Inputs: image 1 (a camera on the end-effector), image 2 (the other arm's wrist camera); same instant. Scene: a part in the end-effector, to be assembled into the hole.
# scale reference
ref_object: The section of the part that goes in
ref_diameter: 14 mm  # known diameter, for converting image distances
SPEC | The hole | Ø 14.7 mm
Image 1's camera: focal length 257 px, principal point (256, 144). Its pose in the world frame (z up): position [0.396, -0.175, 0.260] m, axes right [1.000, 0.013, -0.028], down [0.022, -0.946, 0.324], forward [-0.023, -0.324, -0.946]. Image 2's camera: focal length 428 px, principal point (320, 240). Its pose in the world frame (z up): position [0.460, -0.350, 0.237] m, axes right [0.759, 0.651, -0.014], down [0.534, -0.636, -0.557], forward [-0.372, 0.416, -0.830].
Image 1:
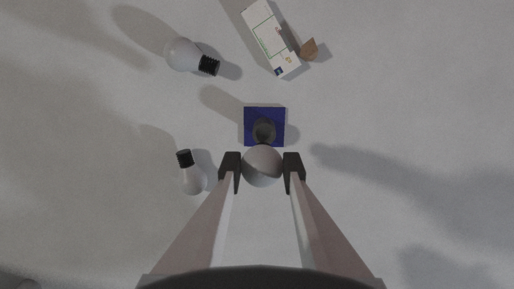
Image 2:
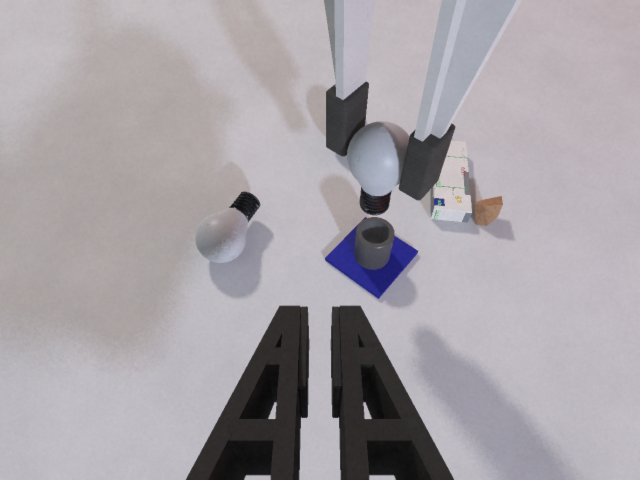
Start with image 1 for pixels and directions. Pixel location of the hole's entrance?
(264, 134)

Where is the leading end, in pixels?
(263, 150)

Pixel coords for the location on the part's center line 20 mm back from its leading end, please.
(262, 159)

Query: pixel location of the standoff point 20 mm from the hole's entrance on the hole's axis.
(264, 142)

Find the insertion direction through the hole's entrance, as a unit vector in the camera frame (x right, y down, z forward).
[0.03, -0.32, 0.95]

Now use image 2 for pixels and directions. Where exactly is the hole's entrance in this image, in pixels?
(375, 231)

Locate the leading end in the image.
(374, 204)

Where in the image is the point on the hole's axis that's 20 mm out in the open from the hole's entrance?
(379, 207)

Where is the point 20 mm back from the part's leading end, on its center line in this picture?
(378, 174)

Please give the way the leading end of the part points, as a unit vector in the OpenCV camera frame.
[0.02, 0.58, 0.82]

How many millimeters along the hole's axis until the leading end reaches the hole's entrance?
26.1 mm

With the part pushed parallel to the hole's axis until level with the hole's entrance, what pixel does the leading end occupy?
(369, 236)

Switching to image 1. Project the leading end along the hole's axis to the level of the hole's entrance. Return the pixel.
(263, 139)

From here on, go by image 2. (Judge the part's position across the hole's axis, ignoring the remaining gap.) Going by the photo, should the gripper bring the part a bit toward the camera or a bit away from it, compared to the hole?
A bit away from the camera, 3.4 mm.

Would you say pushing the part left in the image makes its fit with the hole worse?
Yes

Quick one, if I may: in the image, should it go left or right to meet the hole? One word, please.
right
